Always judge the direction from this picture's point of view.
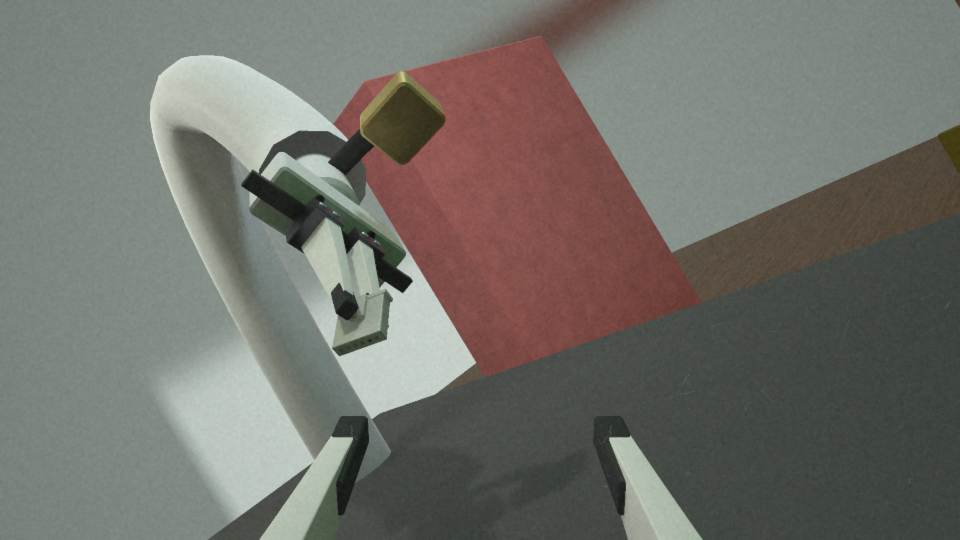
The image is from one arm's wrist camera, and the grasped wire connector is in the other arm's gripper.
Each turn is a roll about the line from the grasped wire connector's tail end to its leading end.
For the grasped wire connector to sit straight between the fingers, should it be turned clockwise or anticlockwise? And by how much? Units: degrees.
Anticlockwise, 20°

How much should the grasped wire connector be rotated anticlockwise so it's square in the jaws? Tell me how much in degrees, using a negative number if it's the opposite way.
20
